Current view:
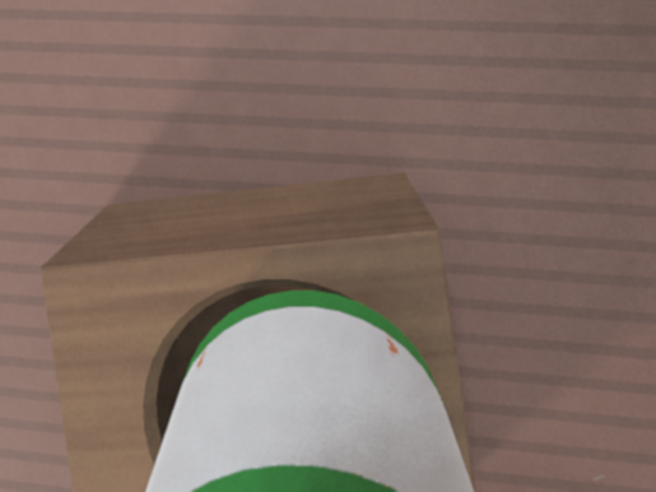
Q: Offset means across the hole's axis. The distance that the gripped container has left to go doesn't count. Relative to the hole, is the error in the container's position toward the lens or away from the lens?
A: Toward the lens
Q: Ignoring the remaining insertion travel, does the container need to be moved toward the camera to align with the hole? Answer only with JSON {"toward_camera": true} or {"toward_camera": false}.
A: {"toward_camera": false}
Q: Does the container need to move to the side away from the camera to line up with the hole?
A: Yes
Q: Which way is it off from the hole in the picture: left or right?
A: Right
